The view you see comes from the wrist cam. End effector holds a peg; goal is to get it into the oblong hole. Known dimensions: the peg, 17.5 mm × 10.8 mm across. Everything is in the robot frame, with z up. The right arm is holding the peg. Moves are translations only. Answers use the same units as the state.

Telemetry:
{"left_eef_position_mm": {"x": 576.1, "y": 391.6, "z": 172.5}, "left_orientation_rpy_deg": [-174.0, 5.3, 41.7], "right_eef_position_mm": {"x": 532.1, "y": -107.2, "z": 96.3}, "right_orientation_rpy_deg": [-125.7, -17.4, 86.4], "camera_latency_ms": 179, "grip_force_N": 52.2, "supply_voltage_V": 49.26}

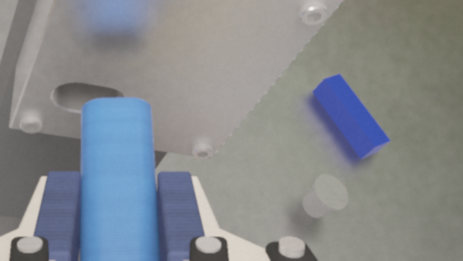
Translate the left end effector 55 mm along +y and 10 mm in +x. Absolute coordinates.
{"x": 586.1, "y": 446.6, "z": 172.5}
